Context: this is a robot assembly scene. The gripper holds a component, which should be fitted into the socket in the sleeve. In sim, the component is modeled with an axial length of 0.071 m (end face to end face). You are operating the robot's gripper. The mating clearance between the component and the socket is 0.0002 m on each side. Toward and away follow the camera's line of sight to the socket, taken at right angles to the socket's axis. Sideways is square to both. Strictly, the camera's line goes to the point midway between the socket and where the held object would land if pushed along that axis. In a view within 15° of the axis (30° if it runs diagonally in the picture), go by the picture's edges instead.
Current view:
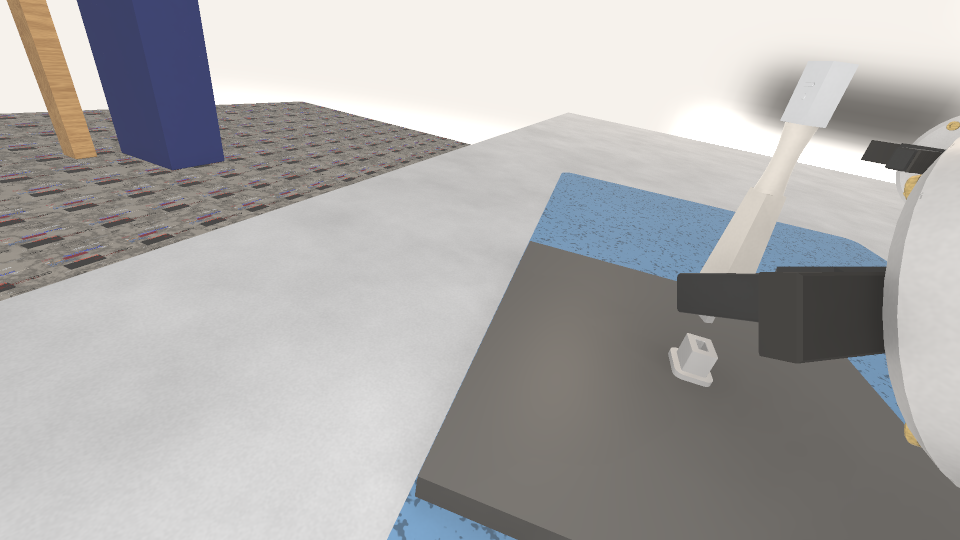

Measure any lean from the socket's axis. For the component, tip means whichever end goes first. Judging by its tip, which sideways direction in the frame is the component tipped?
Right
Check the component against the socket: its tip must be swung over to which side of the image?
Left
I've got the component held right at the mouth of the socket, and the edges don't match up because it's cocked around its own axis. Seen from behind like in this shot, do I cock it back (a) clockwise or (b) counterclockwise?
a
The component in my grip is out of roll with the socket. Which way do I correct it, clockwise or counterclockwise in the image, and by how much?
Clockwise, by 16°.
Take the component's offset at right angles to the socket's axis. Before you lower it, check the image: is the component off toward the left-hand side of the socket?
Yes
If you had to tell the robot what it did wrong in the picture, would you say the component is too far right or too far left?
I'd say it's too far left.
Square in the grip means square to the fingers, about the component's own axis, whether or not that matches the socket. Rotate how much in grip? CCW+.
+17°
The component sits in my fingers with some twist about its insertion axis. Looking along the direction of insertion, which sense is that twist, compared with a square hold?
Clockwise
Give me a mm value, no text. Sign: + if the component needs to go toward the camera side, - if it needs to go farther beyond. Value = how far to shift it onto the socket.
4.9
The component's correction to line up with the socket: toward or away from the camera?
Toward
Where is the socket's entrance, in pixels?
[701, 345]
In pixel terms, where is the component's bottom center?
[704, 318]
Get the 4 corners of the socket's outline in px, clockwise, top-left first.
[695, 339], [704, 341], [708, 351], [699, 348]
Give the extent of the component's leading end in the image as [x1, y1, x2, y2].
[697, 313, 712, 323]
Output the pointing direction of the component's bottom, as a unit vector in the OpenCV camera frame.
[-0.12, 0.87, 0.48]
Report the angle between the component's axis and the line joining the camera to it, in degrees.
64
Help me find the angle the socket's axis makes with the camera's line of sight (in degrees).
62
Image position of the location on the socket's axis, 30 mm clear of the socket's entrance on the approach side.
[751, 261]
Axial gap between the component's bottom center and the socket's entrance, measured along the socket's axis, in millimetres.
6.2 mm
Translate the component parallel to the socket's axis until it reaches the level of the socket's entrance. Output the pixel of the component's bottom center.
[695, 333]
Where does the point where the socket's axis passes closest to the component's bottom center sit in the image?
[711, 329]
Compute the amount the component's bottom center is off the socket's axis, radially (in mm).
5.8
